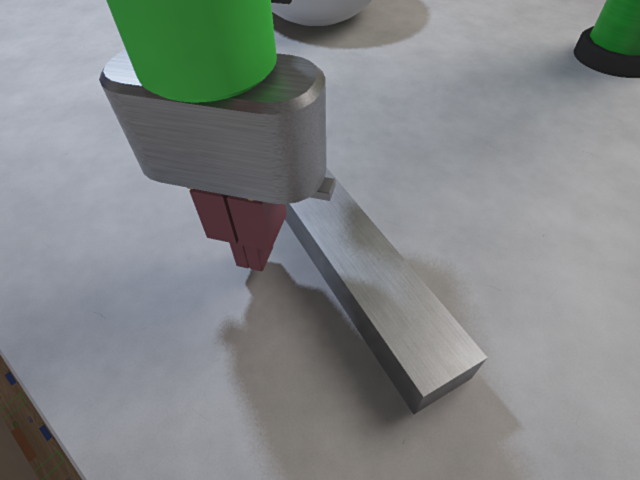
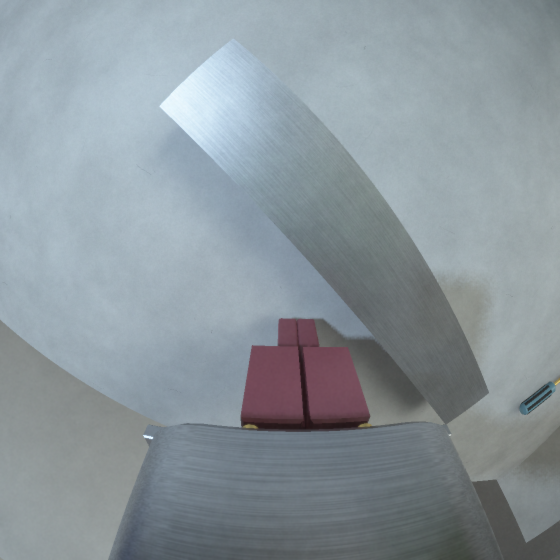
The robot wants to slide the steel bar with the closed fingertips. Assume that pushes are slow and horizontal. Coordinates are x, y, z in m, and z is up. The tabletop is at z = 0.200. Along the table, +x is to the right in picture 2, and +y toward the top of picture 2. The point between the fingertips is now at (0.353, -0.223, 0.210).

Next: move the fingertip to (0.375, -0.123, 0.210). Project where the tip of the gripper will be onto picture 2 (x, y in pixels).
(346, 144)

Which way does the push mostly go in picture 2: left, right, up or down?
up

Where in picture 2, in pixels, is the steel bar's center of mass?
(384, 281)

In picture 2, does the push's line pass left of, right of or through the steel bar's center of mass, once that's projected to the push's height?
Left of it

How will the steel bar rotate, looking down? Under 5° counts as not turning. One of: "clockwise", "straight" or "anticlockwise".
clockwise
